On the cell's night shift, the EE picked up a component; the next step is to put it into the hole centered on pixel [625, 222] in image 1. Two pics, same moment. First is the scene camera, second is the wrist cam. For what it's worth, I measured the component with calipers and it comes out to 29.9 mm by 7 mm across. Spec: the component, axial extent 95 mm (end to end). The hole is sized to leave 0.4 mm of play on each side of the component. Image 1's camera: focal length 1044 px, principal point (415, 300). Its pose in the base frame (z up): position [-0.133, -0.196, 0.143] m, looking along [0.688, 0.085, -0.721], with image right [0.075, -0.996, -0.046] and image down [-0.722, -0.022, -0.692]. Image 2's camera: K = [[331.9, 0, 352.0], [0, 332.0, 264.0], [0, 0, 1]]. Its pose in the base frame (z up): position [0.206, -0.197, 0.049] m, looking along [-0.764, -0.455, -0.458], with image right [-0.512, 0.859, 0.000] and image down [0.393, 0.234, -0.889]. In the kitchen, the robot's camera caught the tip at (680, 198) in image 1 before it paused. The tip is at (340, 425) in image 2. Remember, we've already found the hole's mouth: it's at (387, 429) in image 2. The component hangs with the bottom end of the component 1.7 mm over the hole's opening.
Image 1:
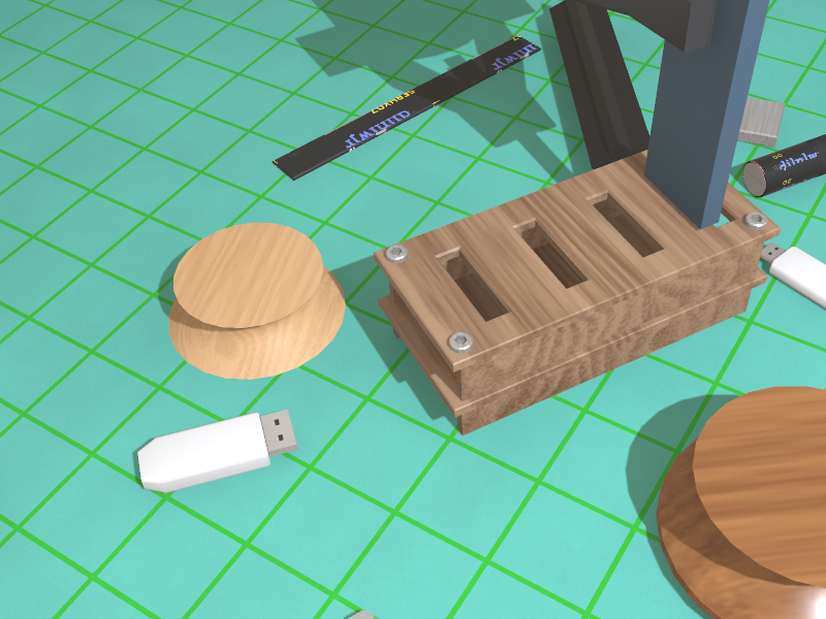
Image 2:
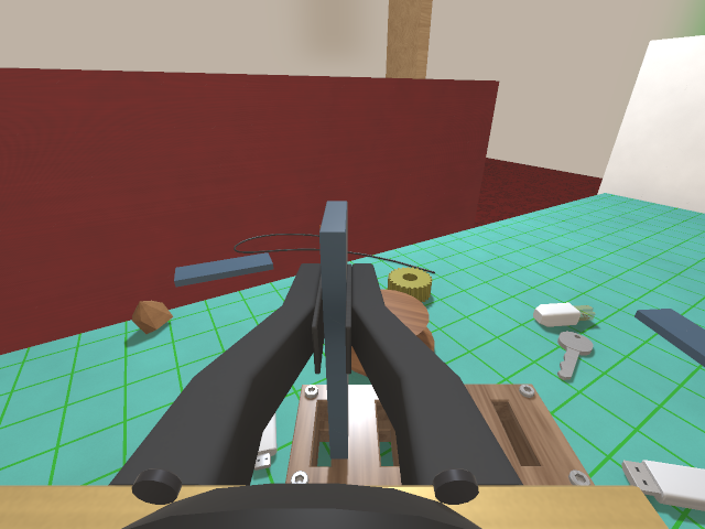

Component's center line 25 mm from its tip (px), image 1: (692, 136)
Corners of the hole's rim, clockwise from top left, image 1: (587, 198), (608, 190), (664, 247), (643, 255)
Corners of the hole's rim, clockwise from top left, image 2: (376, 400), (392, 400), (401, 465), (381, 465)
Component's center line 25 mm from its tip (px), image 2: (339, 383)
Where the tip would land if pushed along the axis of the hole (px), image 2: (340, 428)
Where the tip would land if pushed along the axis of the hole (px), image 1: (679, 202)
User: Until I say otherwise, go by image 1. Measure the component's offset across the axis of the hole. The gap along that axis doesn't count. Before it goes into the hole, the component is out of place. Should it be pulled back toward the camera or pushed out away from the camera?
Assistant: Pulled back
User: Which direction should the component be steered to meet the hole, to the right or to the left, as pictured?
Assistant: It should be steered to the left.
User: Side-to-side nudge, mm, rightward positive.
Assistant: -15.8 mm
